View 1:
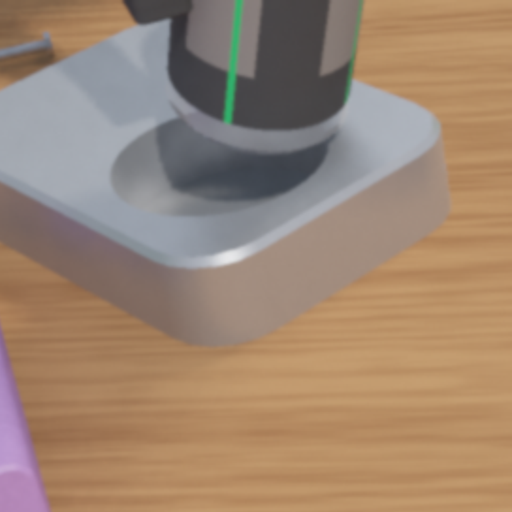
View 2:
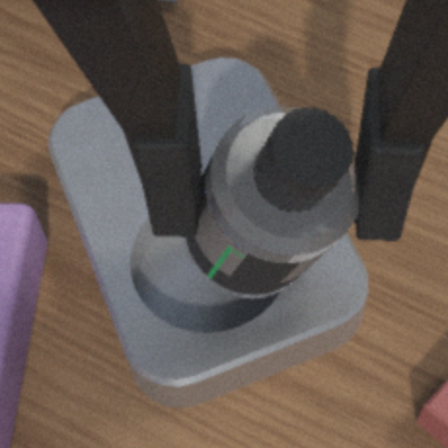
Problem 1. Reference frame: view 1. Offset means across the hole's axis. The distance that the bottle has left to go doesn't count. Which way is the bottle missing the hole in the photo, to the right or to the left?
It's missing it to the right.
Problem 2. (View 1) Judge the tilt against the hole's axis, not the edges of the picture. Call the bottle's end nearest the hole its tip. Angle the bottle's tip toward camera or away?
toward
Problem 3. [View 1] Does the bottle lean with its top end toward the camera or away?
toward
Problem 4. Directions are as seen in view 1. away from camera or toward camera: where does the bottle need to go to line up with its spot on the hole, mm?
toward camera, 3.9 mm
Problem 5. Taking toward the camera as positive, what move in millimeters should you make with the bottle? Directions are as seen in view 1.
3.9 mm
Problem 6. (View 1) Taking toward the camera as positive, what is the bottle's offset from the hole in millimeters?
-3.9 mm
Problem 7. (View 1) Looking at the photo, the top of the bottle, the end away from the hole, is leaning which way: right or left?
right
